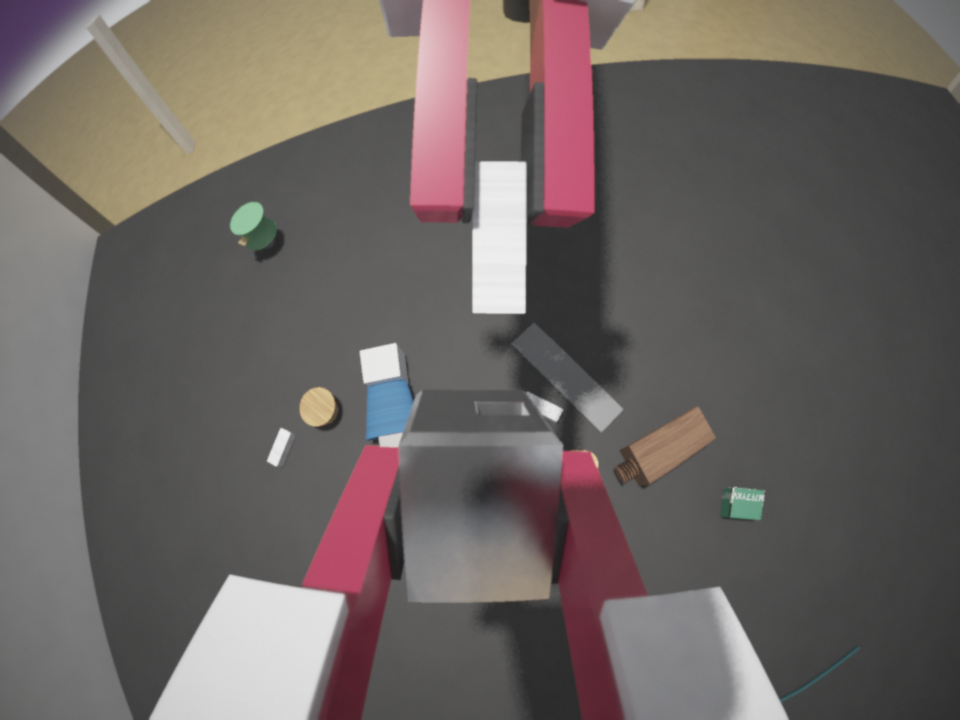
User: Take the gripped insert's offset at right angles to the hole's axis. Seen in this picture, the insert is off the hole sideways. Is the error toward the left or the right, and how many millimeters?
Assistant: Toward the left, 1 mm

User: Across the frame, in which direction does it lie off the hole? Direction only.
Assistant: left

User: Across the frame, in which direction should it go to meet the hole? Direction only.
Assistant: right

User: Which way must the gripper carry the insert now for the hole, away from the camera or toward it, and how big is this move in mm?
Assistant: Away from the camera, 2 mm.

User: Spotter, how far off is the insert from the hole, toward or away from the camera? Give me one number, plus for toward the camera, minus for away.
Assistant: +2 mm

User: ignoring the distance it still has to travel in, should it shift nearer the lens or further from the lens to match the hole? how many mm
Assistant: further from the lens, 2 mm
